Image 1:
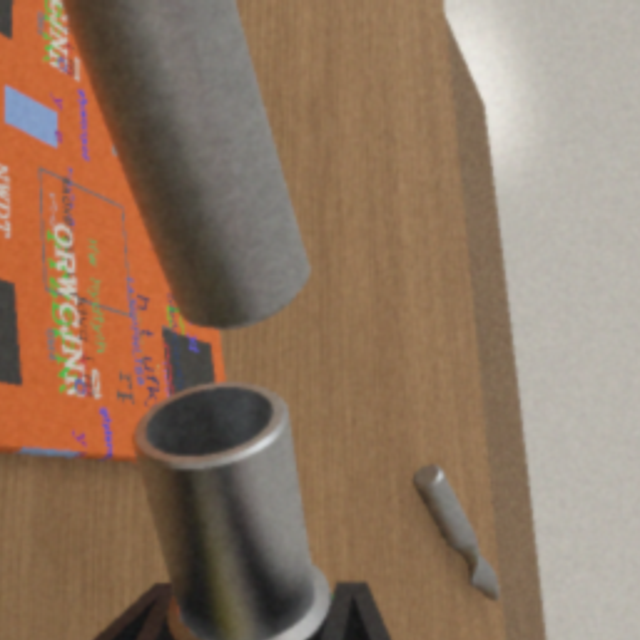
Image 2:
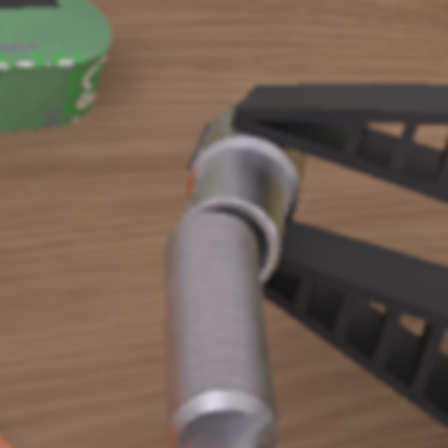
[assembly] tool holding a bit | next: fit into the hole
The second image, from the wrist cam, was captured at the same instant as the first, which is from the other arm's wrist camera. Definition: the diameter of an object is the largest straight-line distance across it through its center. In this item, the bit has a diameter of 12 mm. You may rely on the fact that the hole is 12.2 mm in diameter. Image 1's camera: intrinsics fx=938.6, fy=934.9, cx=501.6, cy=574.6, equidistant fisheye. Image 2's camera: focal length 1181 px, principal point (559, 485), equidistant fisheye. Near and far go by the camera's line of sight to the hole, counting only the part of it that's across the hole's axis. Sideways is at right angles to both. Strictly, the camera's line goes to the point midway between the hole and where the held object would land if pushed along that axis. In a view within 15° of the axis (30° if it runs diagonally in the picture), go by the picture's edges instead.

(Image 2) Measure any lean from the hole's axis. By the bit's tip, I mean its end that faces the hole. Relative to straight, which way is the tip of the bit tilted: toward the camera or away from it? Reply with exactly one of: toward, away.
toward
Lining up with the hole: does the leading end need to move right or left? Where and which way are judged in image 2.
right
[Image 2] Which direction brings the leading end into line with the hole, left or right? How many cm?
right, 0.21 cm
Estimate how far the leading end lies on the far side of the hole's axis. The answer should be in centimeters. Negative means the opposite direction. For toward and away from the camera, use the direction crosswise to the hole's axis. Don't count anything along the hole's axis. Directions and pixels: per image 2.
-0.48
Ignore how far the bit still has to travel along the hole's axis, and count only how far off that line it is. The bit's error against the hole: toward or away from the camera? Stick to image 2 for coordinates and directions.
Toward
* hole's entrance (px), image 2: (226, 249)
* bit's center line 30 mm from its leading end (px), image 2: (219, 396)
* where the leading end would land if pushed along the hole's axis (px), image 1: (263, 406)
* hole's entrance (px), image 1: (208, 419)
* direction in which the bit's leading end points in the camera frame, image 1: [0.11, 0.61, 0.78]
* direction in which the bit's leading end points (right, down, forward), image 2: [-0.26, -0.69, 0.67]
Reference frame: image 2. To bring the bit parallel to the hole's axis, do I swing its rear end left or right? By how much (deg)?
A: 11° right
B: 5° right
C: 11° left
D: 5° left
C
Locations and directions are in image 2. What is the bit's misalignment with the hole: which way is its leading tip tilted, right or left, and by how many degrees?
Left, 11 degrees
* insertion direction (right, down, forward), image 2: [-0.14, -0.57, 0.81]
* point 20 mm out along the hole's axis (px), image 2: (208, 313)
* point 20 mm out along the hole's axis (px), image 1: (173, 216)
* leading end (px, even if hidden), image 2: (210, 247)
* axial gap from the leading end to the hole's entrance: 1.14 cm
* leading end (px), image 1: (246, 296)
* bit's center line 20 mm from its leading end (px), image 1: (177, 91)
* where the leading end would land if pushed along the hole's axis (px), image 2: (221, 214)
